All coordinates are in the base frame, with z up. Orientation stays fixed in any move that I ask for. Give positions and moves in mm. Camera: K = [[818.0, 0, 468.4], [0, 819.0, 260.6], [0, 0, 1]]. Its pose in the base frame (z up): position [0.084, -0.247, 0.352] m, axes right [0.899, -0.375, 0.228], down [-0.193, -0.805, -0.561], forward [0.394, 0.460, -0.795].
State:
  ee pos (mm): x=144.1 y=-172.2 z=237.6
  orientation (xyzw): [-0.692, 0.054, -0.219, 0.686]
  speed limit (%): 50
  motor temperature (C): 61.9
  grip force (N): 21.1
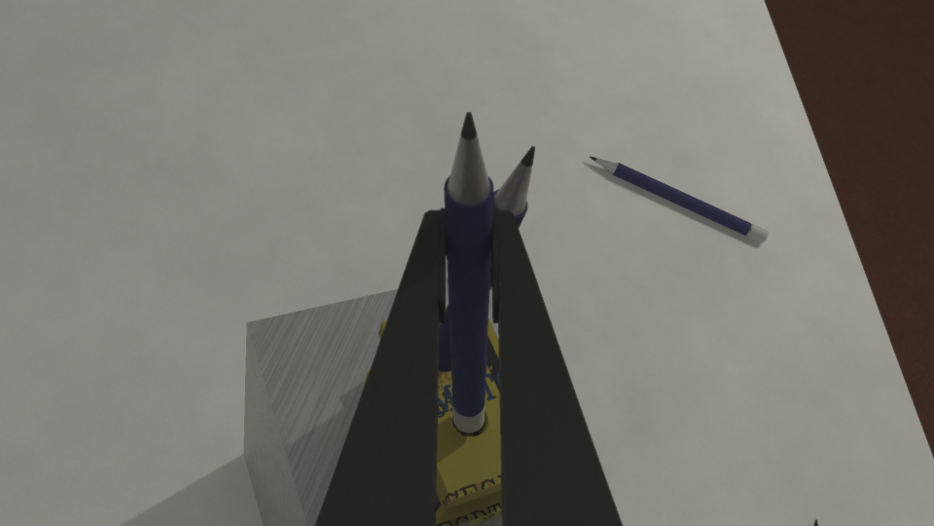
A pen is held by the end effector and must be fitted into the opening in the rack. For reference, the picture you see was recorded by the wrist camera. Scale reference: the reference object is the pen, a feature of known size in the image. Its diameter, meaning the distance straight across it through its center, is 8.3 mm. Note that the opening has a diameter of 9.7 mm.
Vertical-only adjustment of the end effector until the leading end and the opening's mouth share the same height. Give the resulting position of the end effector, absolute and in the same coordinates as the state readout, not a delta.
x=144.1 y=-172.2 z=235.7
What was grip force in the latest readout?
21.1 N
